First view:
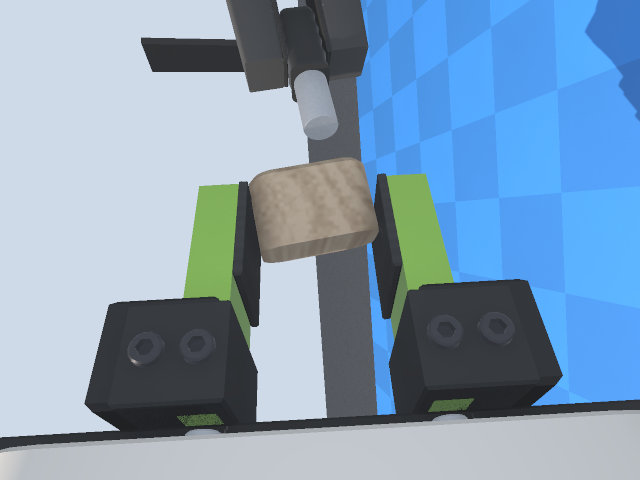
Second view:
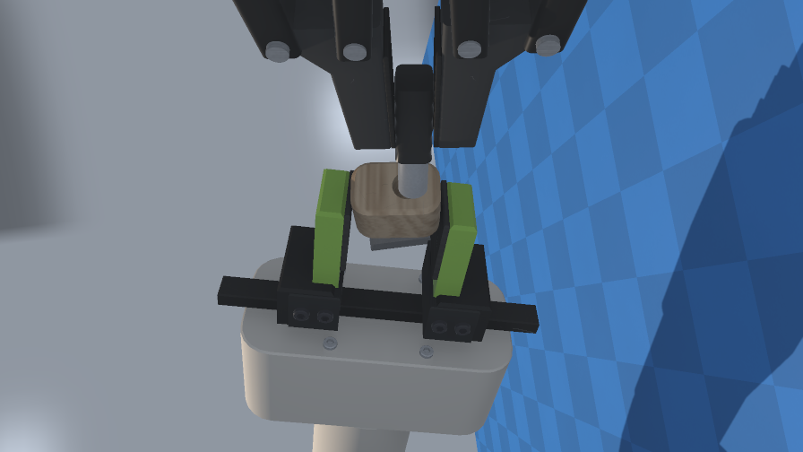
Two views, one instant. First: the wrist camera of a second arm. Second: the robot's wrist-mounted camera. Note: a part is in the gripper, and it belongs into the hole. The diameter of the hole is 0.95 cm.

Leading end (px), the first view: (321, 128)
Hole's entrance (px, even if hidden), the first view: (320, 173)
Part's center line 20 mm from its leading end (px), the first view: (307, 70)
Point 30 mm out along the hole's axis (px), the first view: (296, 65)
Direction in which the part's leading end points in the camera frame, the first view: [0.18, 0.86, -0.48]
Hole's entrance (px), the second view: (407, 185)
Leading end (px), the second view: (412, 188)
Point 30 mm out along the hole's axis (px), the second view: (404, 129)
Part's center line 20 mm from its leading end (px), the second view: (413, 134)
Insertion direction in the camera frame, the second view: [0.04, 0.43, 0.90]
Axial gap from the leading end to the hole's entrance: 8.8 mm
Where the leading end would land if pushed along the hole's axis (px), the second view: (413, 202)
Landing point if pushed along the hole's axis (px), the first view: (329, 163)
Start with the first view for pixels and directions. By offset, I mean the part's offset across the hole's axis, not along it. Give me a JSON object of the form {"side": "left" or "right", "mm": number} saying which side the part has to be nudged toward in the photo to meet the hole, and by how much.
{"side": "left", "mm": 2.5}
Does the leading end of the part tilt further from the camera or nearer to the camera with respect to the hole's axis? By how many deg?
16.1° nearer
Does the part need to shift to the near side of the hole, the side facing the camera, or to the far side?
far
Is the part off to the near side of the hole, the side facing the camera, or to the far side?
near
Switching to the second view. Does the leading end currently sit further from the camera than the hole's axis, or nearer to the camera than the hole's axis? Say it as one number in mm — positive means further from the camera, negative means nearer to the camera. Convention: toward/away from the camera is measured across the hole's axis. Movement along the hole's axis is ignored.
-6.0
